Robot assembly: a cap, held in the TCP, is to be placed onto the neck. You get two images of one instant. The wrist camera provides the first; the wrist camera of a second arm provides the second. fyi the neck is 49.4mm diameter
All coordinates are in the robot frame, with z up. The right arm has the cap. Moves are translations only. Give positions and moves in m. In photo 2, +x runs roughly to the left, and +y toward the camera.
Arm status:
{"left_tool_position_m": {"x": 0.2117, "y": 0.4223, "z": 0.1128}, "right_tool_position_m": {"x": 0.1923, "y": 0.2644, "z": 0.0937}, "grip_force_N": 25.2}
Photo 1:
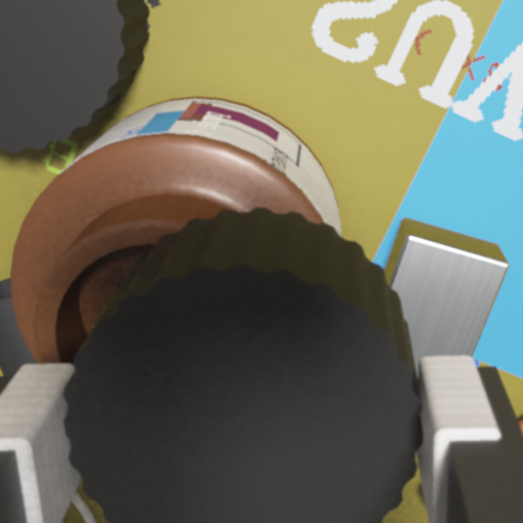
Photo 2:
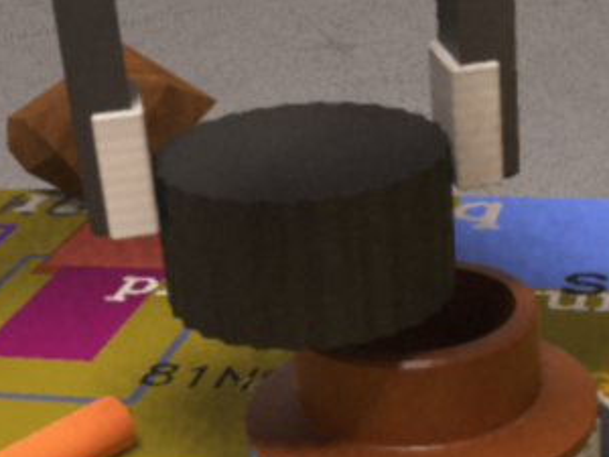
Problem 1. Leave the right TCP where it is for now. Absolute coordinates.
{"x": 0.1923, "y": 0.2644, "z": 0.0937}

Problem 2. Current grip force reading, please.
25.2 N

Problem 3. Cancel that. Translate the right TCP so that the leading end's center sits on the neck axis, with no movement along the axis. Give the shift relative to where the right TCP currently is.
{"x": -0.0197, "y": -0.0039, "z": 0.0000}
